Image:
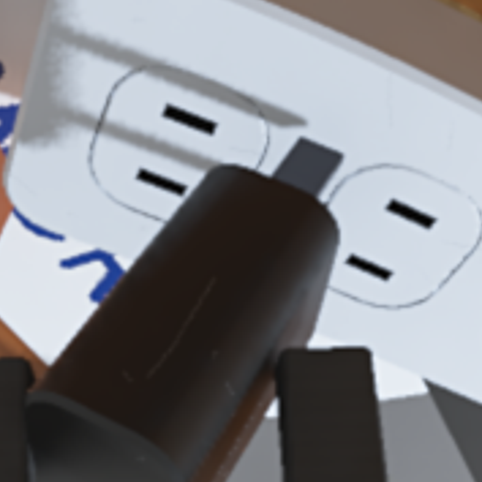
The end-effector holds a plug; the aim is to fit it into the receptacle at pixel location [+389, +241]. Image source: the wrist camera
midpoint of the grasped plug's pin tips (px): [314, 183]
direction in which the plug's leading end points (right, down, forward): [0.51, -0.72, 0.47]
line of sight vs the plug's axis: 43 degrees
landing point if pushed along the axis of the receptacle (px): [316, 173]
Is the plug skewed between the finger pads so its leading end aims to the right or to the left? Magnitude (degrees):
right, 31 degrees
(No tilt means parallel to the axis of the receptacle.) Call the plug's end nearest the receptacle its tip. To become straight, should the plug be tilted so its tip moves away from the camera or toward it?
It should be tilted so its tip moves toward the camera.
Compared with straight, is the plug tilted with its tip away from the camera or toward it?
It's tilted with its tip away from the camera.
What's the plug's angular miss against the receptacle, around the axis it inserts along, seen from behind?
15 degrees counterclockwise
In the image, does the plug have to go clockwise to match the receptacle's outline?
Yes.
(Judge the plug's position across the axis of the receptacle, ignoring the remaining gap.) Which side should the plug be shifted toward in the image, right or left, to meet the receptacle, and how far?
Right, 11.2 mm
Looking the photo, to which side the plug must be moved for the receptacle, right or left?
Right
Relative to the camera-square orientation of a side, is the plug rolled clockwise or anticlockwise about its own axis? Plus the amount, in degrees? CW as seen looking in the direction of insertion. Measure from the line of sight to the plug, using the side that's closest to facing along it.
anticlockwise, 16 degrees
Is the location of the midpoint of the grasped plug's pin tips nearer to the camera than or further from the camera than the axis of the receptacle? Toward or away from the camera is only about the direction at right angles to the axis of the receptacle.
nearer
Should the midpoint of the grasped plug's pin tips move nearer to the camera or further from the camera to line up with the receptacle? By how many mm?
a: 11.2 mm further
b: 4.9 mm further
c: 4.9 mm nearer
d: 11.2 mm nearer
a
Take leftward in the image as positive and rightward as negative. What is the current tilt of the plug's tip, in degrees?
-17°
